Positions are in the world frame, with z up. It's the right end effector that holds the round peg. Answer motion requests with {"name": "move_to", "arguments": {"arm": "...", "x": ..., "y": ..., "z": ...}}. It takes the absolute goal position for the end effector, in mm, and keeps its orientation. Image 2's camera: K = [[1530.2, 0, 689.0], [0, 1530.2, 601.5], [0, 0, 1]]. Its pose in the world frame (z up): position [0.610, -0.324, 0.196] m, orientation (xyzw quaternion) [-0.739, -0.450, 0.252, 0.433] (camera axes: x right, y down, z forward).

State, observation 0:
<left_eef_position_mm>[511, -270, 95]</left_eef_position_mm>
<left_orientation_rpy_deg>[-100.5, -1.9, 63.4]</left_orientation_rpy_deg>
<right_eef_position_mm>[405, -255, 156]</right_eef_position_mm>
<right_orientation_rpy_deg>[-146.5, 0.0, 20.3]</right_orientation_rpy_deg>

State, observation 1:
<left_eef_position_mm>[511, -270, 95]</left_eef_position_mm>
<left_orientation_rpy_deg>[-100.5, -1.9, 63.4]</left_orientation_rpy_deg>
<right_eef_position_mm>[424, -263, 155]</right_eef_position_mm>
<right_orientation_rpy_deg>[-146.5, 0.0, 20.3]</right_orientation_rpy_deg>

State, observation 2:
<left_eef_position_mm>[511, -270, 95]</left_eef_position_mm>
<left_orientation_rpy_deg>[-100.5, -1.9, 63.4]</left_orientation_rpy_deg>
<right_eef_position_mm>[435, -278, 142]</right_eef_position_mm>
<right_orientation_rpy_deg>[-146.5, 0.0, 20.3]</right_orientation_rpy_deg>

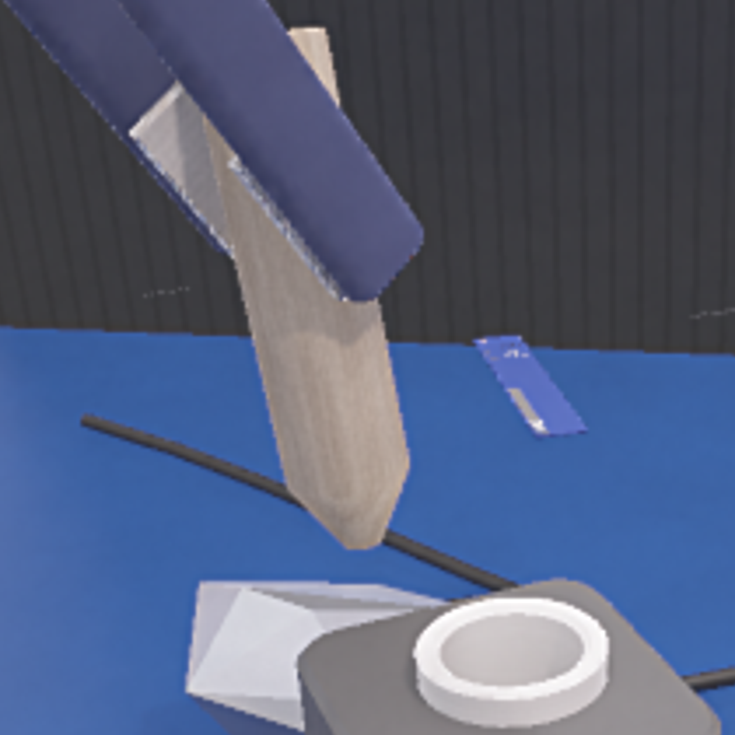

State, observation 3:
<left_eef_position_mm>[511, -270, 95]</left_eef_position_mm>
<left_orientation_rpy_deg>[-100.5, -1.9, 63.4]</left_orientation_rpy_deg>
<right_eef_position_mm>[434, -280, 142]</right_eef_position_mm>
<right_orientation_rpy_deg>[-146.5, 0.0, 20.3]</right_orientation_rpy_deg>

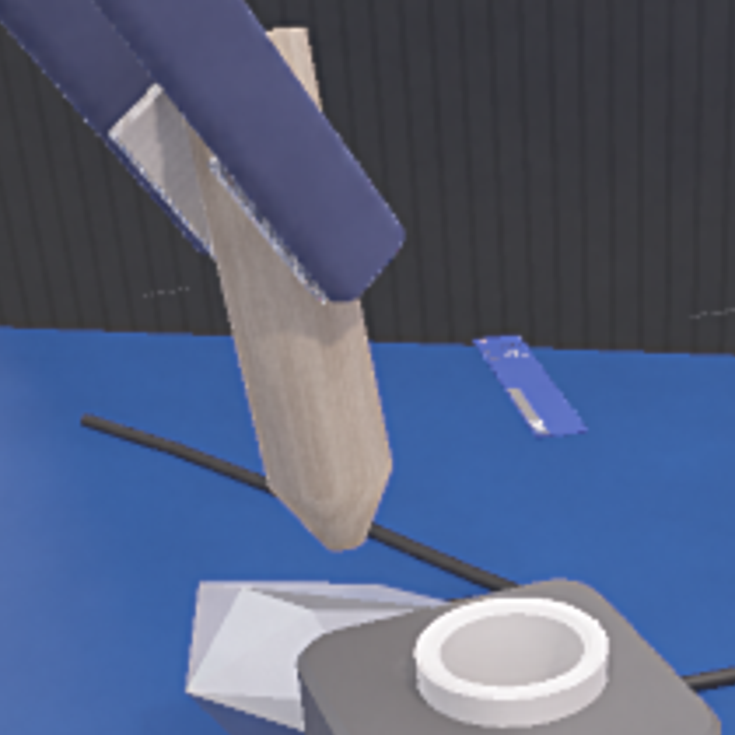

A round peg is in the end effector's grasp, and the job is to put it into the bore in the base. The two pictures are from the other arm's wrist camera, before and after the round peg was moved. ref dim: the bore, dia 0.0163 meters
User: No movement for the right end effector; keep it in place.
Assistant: {"name": "move_to", "arguments": {"arm": "right", "x": 434, "y": -280, "z": 142}}
